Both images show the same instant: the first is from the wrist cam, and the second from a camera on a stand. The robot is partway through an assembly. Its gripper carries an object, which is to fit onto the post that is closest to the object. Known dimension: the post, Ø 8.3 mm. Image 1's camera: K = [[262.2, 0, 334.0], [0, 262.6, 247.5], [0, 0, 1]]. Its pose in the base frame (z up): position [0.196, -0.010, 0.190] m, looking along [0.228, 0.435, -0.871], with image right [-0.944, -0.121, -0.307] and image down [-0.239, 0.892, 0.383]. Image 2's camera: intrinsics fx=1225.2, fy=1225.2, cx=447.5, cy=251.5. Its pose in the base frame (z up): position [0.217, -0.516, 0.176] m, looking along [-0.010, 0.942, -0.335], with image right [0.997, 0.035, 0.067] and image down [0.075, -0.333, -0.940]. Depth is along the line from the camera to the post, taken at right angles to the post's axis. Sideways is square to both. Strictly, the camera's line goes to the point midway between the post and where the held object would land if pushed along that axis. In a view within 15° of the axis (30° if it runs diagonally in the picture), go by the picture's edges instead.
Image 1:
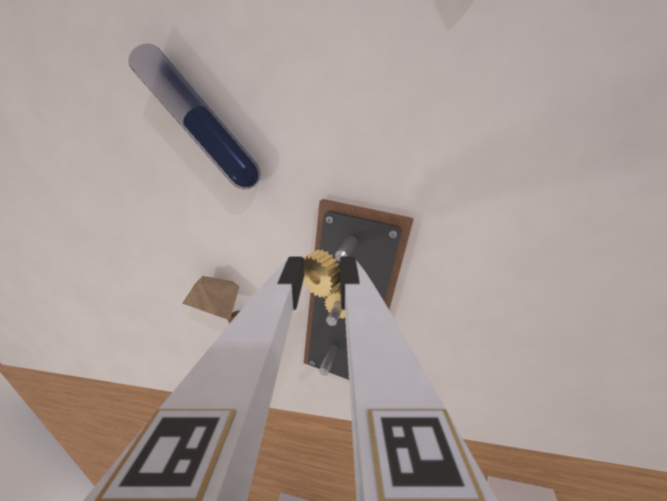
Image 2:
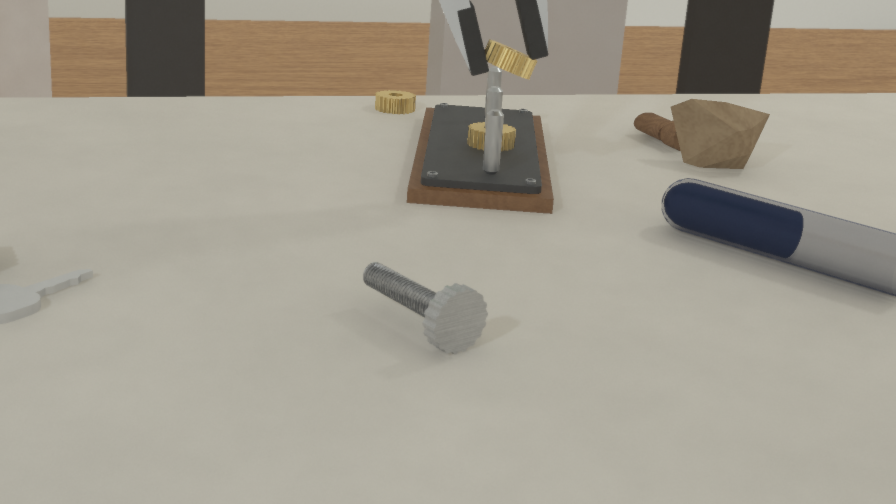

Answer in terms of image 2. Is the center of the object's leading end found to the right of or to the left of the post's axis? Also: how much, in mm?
2.8 mm right
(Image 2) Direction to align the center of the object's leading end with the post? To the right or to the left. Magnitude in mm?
2.8 mm left
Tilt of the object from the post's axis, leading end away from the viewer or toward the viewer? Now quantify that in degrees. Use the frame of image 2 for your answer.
7° toward
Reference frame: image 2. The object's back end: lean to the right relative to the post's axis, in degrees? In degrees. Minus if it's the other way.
19
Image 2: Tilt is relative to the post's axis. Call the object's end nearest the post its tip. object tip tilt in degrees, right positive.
-19
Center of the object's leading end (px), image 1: (325, 269)
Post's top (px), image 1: (340, 257)
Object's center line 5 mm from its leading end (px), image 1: (319, 273)
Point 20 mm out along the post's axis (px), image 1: (330, 272)
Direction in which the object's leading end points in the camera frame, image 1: [0.62, -0.37, 0.69]
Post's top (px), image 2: (495, 110)
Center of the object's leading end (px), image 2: (505, 68)
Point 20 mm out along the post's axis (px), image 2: (499, 69)
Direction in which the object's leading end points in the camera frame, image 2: [-0.40, 0.89, 0.22]
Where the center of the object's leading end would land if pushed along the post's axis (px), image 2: (501, 111)
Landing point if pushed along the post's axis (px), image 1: (336, 255)
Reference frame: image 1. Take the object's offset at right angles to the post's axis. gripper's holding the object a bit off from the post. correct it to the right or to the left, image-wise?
to the right
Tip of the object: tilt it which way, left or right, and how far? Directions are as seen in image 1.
15° to the left
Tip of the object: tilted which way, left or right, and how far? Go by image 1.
15° to the right
